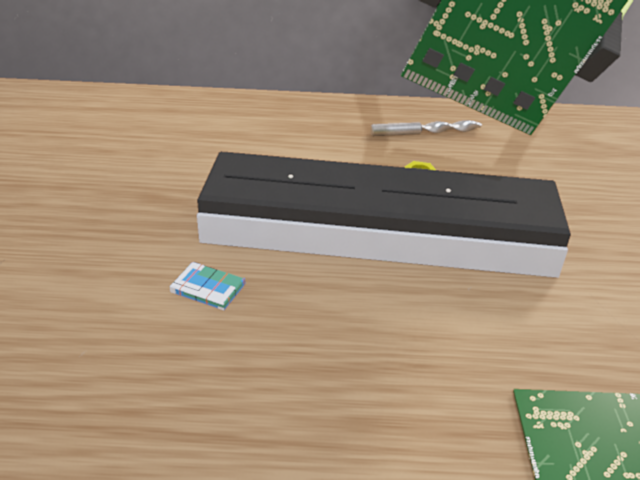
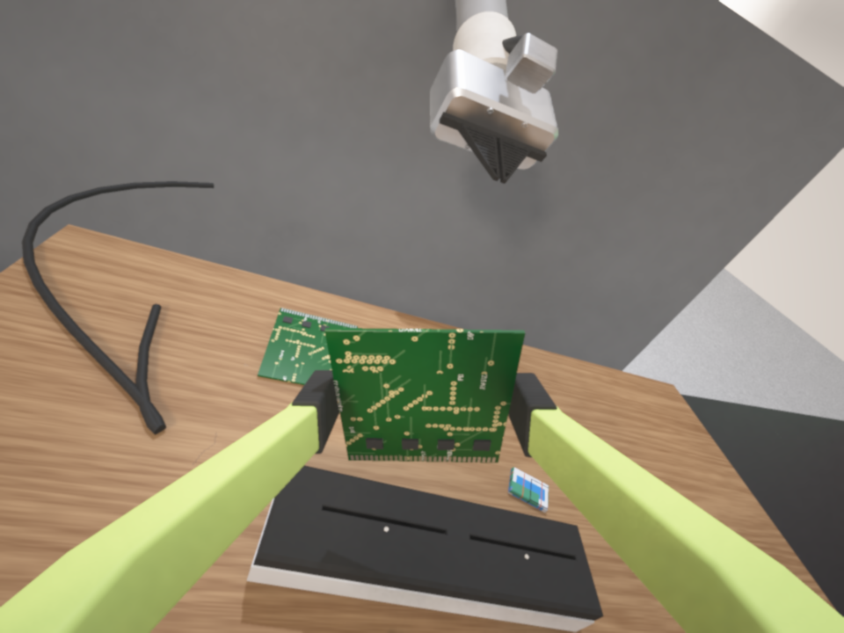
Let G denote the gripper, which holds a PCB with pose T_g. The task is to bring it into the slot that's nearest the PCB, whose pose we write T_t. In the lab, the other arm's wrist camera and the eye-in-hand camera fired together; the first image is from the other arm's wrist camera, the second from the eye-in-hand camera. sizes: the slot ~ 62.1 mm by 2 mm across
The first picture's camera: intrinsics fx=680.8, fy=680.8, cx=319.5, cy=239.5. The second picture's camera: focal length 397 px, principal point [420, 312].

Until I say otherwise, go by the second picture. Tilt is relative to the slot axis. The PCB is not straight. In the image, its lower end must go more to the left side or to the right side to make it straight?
left
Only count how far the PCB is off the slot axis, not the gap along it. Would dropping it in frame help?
Yes
